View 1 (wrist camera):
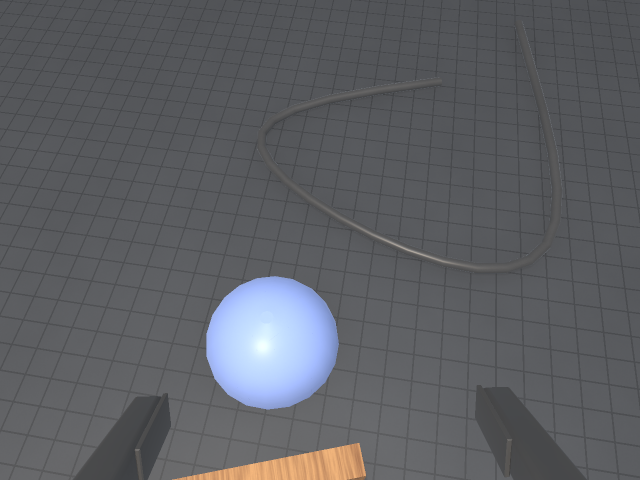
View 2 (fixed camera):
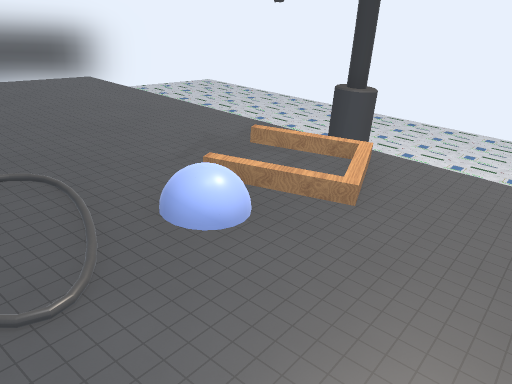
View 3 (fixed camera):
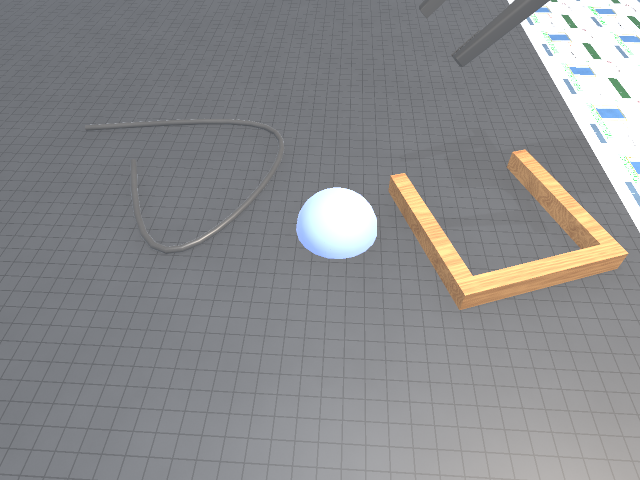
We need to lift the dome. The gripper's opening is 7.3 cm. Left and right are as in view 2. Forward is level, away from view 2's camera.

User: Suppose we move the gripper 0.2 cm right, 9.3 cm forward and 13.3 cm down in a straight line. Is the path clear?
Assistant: Yes.
